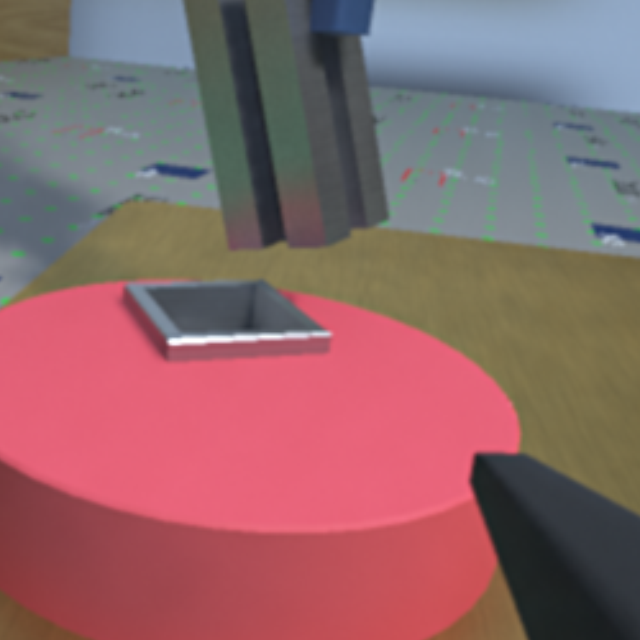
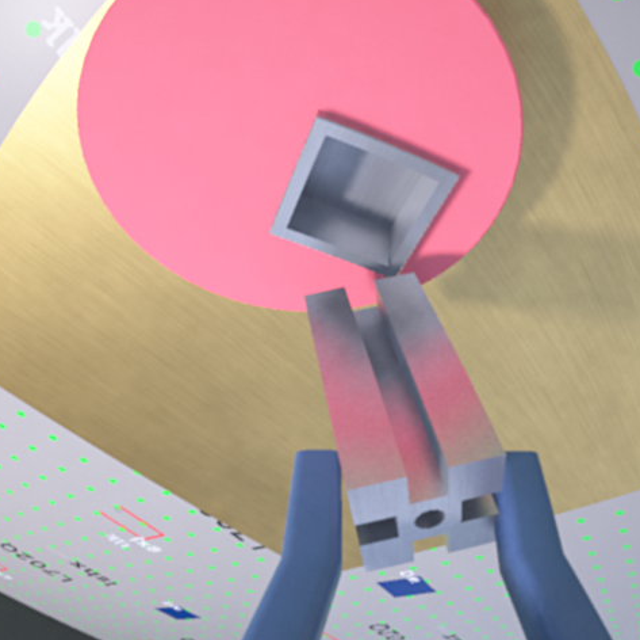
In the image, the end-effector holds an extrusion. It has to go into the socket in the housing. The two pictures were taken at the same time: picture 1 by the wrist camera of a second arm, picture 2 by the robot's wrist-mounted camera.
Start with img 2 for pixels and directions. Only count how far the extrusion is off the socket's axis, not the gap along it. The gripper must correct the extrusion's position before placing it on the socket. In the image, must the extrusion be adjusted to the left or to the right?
To the left
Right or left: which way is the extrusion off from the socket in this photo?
It's off to the right.
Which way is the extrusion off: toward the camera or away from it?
Away from the camera, 32.0 mm.
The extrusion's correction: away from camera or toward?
Toward the camera.
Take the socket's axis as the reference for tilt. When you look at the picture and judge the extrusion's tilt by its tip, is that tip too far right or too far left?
The tip is too far left.
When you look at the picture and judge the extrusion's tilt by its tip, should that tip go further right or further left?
The tip should go further right.
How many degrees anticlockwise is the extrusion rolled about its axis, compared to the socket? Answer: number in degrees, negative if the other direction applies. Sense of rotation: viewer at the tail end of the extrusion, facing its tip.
30
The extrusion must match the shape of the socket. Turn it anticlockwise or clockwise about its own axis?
Clockwise
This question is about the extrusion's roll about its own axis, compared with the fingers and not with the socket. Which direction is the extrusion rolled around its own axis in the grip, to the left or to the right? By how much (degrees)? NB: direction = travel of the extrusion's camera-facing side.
9° left
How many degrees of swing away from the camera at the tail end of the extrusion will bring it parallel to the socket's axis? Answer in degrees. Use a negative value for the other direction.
8
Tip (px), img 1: [309, 234]
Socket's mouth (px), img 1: [221, 306]
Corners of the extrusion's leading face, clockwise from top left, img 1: [228, 250], [294, 224], [389, 219], [326, 247]
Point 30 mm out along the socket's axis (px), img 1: [233, 183]
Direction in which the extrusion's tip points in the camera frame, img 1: [0.19, 0.97, 0.14]
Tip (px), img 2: [366, 328]
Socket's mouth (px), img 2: [359, 204]
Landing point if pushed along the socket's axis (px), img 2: [368, 299]
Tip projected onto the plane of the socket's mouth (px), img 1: [303, 282]
